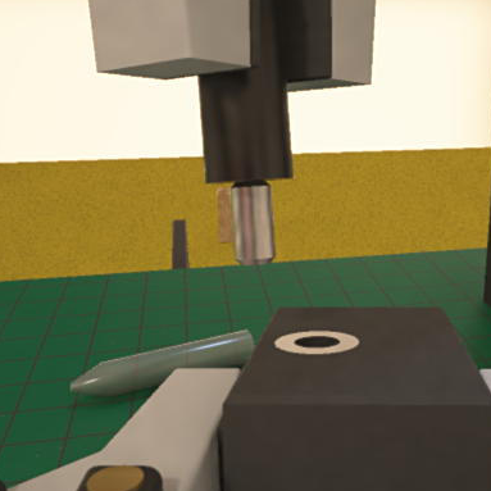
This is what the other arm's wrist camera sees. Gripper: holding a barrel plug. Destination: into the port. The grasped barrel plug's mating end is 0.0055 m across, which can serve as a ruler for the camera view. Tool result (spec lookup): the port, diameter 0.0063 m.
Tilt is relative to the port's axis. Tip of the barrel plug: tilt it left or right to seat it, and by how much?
Left by 3°
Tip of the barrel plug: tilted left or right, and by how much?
Right by 3°
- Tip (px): [255, 263]
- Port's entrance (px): [317, 342]
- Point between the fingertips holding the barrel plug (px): [244, 79]
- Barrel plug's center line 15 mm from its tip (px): [247, 150]
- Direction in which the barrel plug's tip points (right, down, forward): [0.07, 1.00, 0.04]
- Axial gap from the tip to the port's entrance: 11 mm
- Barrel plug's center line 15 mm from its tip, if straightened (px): [254, 150]
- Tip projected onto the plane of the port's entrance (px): [257, 342]
